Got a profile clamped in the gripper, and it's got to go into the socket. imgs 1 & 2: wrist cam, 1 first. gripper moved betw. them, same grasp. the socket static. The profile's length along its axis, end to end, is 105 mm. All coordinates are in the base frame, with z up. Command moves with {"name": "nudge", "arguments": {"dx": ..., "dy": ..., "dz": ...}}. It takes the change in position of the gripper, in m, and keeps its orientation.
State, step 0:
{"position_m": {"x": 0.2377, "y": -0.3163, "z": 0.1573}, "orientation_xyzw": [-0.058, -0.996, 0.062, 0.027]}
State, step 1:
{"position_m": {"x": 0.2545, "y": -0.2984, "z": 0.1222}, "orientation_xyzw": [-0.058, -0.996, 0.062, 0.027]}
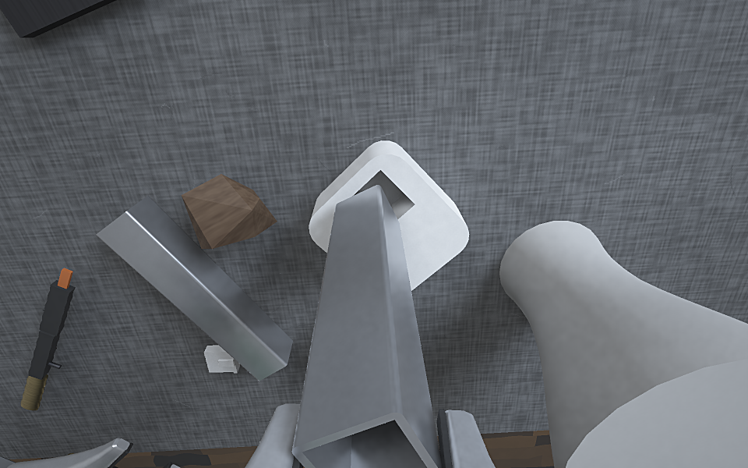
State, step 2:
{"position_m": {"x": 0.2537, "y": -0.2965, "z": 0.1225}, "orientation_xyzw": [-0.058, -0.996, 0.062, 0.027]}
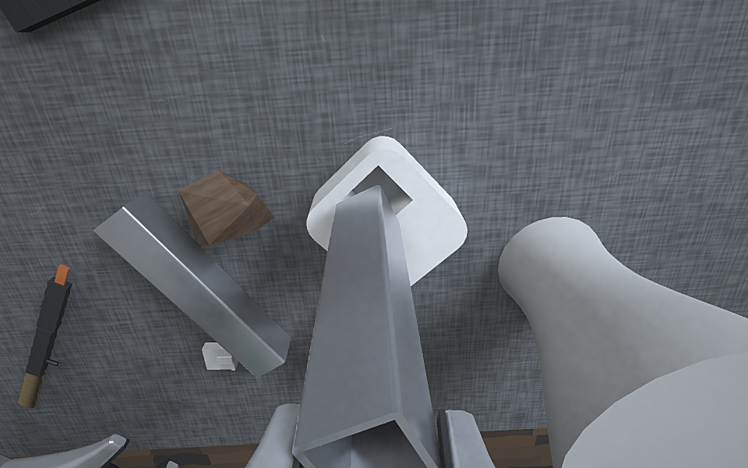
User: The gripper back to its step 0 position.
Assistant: {"name": "nudge", "arguments": {"dx": -0.0160, "dy": -0.0198, "dz": 0.0348}}
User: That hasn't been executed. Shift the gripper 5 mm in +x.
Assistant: {"name": "nudge", "arguments": {"dx": 0.0050, "dy": 0.0000, "dz": 0.0000}}
